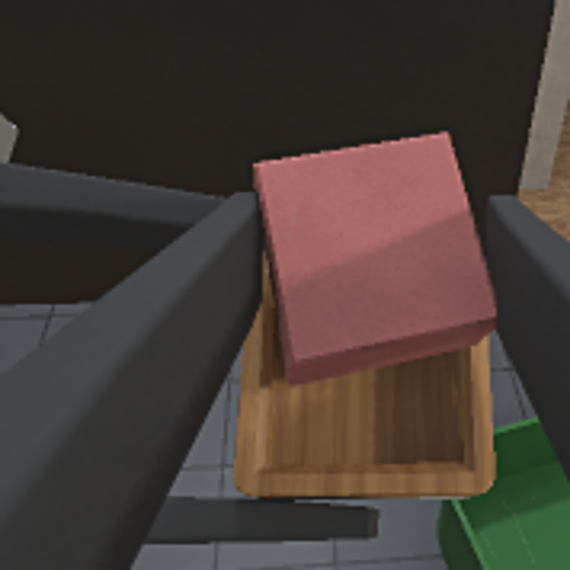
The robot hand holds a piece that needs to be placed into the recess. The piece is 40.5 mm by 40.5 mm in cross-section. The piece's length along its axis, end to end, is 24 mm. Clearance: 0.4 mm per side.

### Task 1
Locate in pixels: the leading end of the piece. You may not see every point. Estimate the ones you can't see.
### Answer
(364, 274)

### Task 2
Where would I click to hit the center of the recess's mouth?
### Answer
(366, 360)

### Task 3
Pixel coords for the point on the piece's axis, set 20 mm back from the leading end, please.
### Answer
(373, 246)

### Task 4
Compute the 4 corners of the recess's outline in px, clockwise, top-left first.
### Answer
(275, 268), (457, 268), (465, 462), (263, 463)

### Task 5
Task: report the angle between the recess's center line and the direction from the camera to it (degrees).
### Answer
11°

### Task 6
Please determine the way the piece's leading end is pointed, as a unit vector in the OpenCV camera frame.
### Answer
[-0.14, 0.42, 0.90]

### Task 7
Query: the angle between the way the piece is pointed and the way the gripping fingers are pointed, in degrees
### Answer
36°

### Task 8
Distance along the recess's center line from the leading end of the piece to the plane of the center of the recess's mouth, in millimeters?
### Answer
Unclear from nearly end-on: roughly 0 to 13 mm. A look from the side would settle it.

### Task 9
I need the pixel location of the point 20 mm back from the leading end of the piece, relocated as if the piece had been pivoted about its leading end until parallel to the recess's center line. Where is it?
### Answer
(363, 245)

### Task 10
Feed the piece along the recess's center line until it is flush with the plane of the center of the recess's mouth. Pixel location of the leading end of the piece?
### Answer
(364, 280)

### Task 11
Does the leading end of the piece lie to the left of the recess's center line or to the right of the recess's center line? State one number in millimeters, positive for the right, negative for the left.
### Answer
-0.8

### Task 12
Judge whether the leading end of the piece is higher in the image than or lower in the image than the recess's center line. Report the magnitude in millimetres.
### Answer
higher, 17.7 mm

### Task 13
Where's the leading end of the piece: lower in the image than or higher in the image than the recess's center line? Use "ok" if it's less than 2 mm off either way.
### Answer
higher

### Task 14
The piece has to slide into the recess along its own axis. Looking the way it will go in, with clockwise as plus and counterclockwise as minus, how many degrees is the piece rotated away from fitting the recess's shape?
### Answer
-13°

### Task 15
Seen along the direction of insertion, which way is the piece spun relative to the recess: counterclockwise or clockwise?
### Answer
It's spun counterclockwise.

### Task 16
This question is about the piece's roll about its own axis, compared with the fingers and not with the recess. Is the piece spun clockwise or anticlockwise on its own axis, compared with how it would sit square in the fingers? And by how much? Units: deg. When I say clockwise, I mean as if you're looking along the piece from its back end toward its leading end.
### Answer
anticlockwise, 14°

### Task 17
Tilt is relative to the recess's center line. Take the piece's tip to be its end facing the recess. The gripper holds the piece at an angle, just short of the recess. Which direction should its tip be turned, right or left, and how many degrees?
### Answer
Right, 6 degrees

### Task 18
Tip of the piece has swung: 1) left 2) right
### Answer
1
